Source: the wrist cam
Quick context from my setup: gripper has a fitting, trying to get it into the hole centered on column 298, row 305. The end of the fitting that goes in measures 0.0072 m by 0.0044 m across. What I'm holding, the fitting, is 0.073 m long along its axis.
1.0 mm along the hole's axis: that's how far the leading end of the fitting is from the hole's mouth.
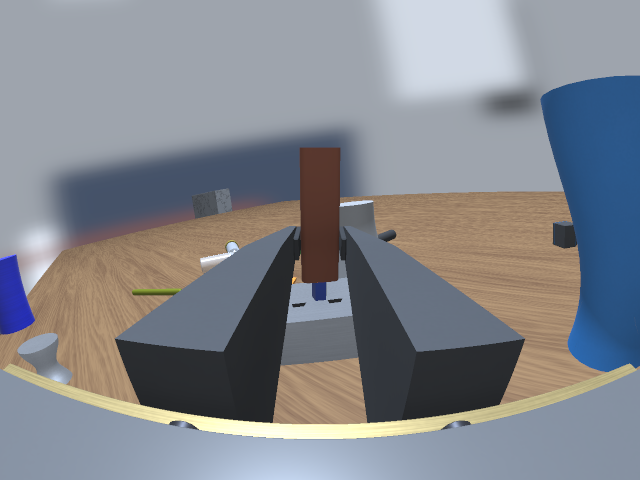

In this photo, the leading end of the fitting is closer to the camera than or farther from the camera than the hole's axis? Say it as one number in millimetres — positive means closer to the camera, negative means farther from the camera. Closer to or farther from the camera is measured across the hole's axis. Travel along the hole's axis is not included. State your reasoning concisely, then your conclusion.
Lower end at [319, 298], hole at [298, 305]
Gap along the axis ≈ 1.0 mm
Pushed straight in, it lands at [320, 300]
Its miss has a component of 1.4 px farther from the camera
Scale that way ≈ 0.75 px/mm
Offset = 1.4 / 0.75 = 1.9 mm
Answer: -1.9
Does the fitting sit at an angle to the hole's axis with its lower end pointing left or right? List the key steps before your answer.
Lower end at [319, 298]
50 mm back along its center line: [319, 198]
If it were straight, that would be at [306, 198]
The difference has a component of 13.0 px right
At about 2.17 px/mm, that's 13.0 / 2.17 = 6.0 mm
Its tail end leans asin(6.0 / 50) = 7° that way, so its lower end points left
Answer: Left
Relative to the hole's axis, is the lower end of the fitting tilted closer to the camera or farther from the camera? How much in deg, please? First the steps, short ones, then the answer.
If it were straight, the fitting would be seen about 68° from end-on
It's seen about 62° from end-on
Its tail end leans 68 - 62 = 6° closer to the camera, so its lower end points farther from the camera
Answer: 6 degrees farther
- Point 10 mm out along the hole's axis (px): [295, 286]
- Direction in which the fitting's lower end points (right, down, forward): [0.00, 0.96, 0.29]
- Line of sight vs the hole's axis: 68 degrees
